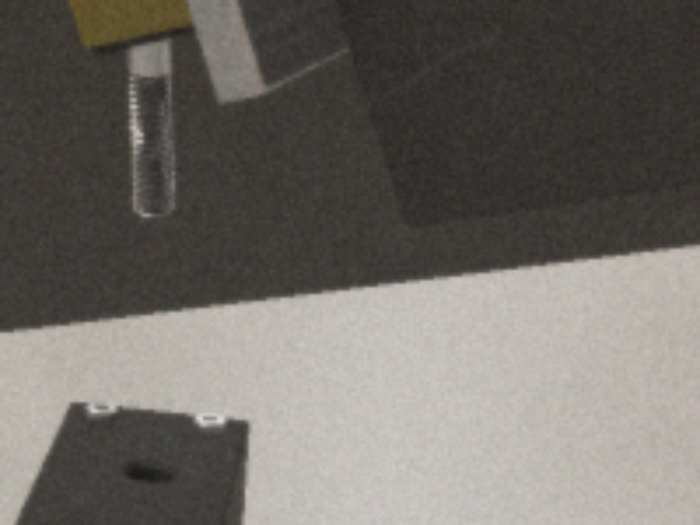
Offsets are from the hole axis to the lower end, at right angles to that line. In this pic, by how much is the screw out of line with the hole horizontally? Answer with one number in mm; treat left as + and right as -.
+1 mm
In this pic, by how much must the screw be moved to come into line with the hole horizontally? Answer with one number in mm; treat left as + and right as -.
-1 mm
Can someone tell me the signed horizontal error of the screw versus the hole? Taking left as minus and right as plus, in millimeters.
-1 mm
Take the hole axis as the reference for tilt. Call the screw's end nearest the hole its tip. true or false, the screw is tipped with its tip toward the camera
false
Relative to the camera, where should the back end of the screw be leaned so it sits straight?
Away from the camera
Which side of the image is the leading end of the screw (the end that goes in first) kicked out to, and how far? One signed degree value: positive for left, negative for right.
-5°
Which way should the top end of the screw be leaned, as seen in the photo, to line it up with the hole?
Right
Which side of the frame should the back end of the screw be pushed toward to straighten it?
Right
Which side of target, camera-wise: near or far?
Far.
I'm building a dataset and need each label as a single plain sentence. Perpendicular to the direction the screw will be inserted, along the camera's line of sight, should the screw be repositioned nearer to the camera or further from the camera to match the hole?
It should be repositioned nearer to the camera.
